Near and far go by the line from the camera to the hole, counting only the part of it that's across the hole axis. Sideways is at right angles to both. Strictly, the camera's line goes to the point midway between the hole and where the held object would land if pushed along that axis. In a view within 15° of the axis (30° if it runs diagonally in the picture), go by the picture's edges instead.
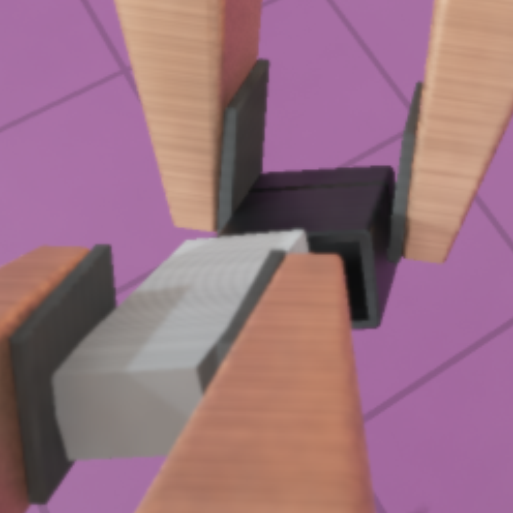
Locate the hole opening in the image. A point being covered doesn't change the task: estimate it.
(297, 285)

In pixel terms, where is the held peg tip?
(252, 269)

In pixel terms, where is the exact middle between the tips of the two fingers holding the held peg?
(196, 319)

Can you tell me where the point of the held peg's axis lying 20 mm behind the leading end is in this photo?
(181, 354)

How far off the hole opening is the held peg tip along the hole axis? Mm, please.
3.7 mm

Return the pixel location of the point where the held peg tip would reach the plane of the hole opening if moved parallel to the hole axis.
(260, 255)

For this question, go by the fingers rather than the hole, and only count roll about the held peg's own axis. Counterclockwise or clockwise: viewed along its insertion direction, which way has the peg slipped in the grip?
It has slipped counterclockwise in the grip.

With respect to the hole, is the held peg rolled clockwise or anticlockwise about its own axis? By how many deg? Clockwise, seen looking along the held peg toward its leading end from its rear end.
4 degrees anticlockwise

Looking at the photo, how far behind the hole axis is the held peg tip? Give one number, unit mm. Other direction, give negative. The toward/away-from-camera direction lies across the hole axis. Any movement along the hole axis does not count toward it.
-1.5

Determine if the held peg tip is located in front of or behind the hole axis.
in front

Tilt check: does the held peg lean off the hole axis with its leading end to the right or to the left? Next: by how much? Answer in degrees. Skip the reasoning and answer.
6 degrees right

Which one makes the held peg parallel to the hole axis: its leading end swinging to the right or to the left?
left

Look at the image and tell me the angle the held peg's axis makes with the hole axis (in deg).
6
